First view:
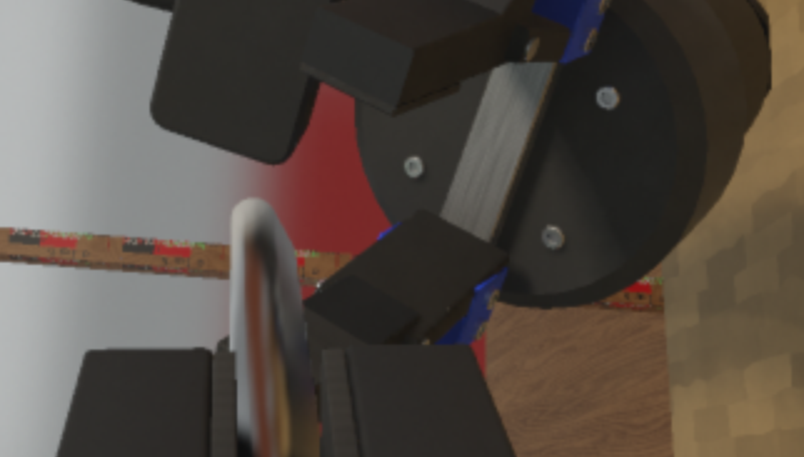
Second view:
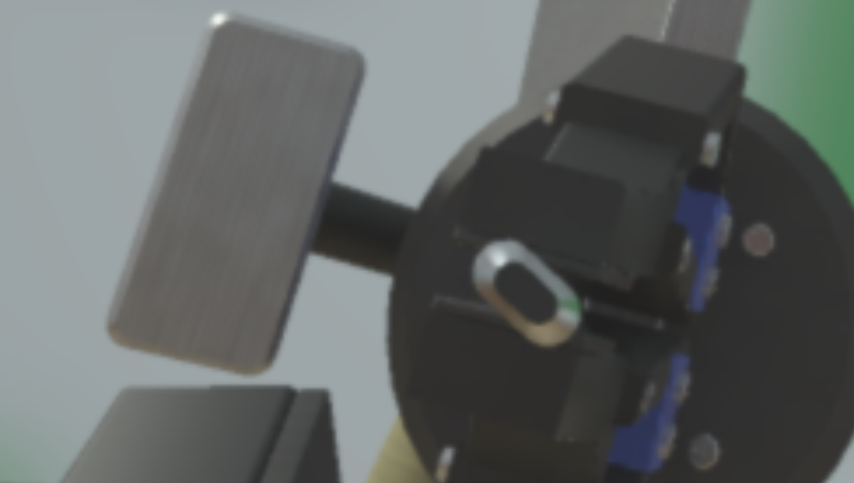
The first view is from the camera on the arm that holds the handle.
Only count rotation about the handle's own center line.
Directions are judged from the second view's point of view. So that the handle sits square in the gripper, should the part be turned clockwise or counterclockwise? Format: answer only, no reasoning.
counterclockwise

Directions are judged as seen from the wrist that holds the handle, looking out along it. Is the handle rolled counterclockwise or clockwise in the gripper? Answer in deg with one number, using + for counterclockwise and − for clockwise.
+26.9

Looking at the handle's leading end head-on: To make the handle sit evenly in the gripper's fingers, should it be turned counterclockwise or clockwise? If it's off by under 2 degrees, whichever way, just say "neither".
counterclockwise

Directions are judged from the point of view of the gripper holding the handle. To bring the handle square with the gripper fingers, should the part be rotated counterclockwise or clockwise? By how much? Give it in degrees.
clockwise, 26.9 degrees
